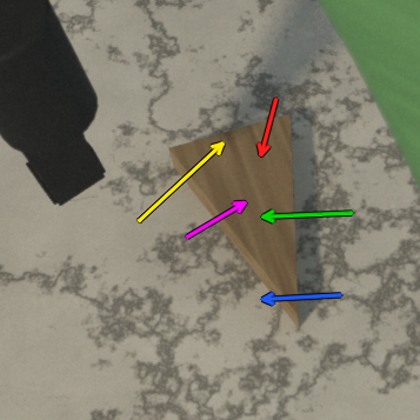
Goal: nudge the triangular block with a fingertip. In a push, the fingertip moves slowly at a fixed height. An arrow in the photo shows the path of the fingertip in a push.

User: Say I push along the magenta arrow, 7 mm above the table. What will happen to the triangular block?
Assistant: It slides along with almost no turn.
